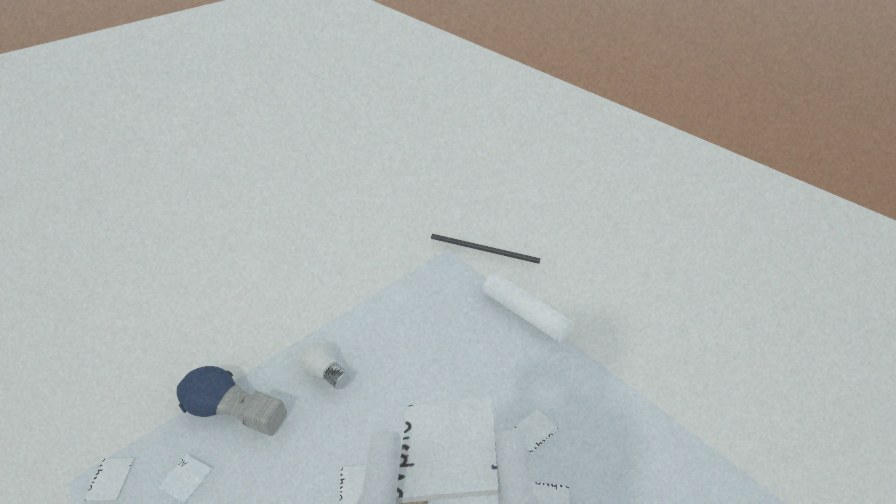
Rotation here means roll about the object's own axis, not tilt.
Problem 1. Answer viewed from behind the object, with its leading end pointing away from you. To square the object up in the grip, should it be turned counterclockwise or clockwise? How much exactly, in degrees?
8° clockwise
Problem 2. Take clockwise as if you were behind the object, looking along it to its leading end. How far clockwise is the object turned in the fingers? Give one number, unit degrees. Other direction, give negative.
-8
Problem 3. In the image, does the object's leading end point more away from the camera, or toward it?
Away
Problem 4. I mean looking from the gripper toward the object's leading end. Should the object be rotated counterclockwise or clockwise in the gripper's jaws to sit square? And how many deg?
8° clockwise
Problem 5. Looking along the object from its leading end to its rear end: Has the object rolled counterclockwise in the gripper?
No
